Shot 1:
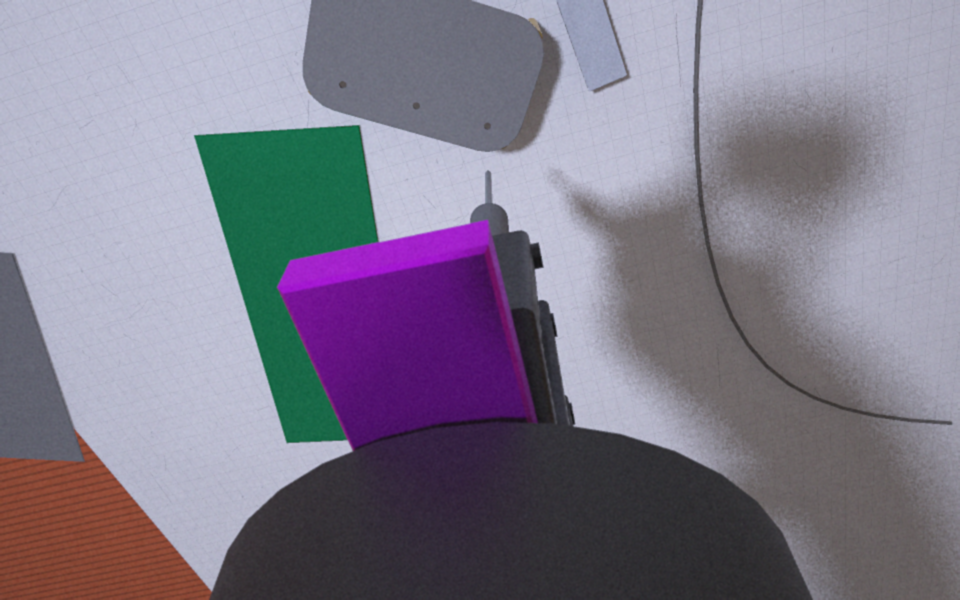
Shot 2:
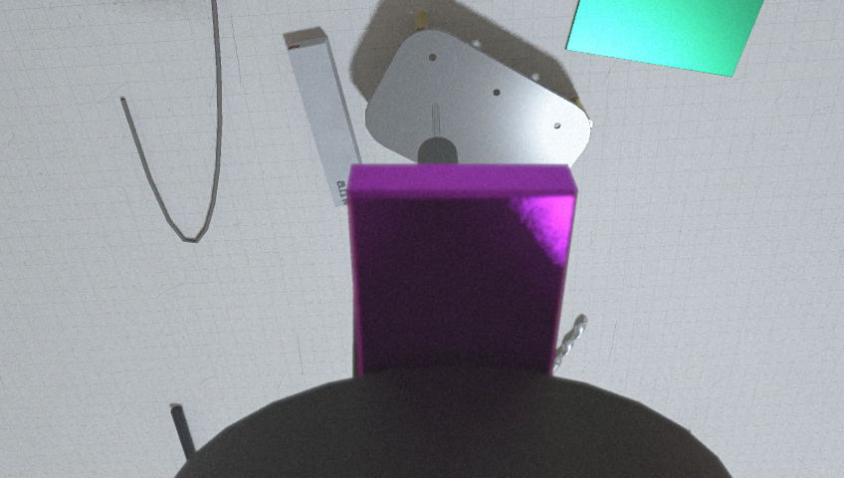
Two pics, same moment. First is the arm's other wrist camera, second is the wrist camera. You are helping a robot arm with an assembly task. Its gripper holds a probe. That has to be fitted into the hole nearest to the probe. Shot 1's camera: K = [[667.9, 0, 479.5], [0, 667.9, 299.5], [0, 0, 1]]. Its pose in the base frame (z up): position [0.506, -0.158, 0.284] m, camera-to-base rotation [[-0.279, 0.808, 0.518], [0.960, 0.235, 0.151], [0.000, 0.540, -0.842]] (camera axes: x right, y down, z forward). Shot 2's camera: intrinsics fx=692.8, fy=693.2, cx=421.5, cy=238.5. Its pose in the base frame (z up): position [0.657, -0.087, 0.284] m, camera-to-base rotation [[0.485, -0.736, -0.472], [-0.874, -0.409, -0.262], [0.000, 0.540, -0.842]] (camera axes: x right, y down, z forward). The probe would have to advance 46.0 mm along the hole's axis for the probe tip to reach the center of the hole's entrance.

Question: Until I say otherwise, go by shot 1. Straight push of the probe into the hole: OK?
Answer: Yes. It's lined up and straight, so push it straight in.
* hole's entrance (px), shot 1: (487, 126)
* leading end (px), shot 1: (488, 170)
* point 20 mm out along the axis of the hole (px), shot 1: (488, 143)
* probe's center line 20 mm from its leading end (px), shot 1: (488, 194)
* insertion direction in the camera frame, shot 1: [0.00, -0.54, 0.84]
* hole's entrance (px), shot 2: (432, 57)
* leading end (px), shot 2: (435, 102)
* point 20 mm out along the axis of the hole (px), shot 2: (433, 75)
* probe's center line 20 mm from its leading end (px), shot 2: (436, 128)
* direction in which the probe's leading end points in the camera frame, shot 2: [0.00, -0.54, 0.84]
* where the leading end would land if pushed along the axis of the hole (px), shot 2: (433, 57)
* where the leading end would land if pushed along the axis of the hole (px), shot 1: (486, 126)
